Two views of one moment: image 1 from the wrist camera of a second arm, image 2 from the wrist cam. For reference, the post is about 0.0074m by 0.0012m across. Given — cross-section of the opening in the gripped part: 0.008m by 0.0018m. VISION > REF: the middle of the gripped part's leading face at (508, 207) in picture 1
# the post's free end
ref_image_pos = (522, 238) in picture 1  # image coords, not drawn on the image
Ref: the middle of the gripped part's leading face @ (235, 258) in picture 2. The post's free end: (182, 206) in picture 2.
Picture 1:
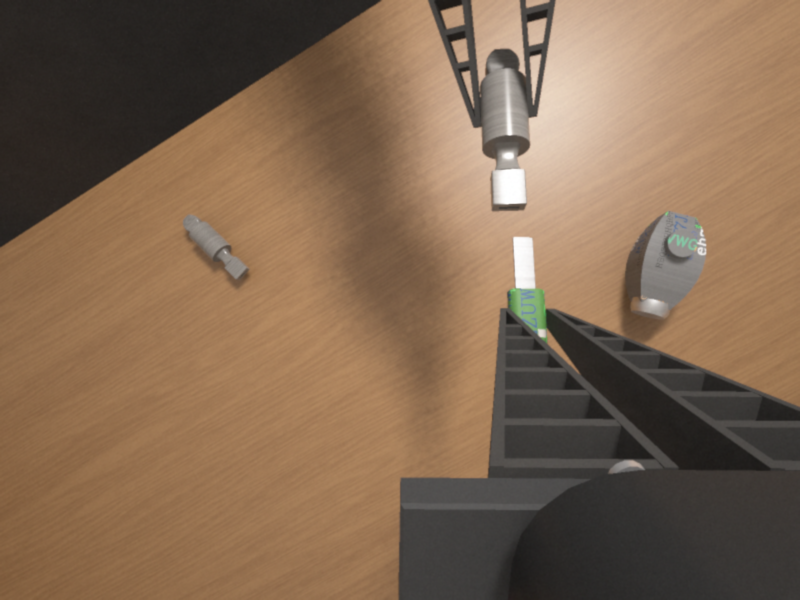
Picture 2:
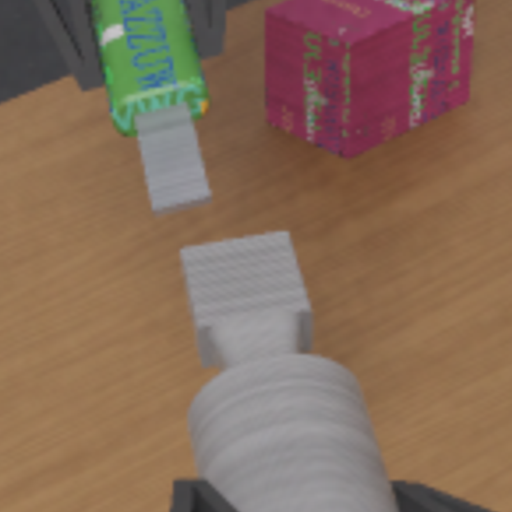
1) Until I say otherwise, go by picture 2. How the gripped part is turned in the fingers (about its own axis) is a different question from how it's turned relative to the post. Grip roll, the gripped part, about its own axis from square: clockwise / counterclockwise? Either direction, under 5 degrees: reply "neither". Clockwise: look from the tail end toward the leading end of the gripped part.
Counterclockwise
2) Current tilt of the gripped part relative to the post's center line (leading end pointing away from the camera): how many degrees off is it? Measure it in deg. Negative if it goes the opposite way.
0
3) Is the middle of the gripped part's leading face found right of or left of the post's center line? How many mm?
Right, 4.7 mm
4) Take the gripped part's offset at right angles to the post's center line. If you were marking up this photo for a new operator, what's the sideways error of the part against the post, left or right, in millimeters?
Right, 4.7 mm
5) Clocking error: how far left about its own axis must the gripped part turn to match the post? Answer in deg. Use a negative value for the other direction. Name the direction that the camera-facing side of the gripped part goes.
6
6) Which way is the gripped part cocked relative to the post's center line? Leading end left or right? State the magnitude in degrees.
0 degrees
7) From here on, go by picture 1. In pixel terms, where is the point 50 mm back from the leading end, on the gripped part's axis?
(503, 96)
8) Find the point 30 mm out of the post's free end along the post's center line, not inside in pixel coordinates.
(518, 167)
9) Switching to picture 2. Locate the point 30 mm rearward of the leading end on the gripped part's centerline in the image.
(280, 438)
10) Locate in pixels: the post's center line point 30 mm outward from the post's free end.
(219, 370)
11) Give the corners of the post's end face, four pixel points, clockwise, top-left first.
(152, 210), (210, 195), (212, 202), (154, 217)
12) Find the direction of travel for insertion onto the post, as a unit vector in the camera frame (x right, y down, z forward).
[-0.01, -0.73, 0.68]
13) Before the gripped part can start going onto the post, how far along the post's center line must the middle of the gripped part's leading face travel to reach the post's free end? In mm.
12.4 mm
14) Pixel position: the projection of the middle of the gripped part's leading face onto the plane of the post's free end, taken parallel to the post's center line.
(219, 194)
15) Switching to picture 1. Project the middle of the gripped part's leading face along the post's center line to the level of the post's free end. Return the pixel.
(510, 237)
